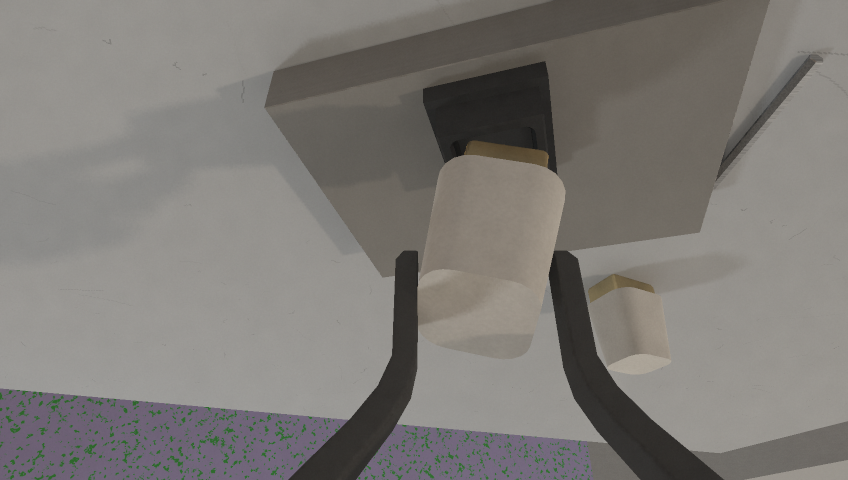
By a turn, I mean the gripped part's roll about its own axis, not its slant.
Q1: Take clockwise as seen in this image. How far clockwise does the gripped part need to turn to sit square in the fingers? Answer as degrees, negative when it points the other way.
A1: -1
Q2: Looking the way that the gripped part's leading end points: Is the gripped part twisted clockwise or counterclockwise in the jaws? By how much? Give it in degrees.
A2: Clockwise, 1°
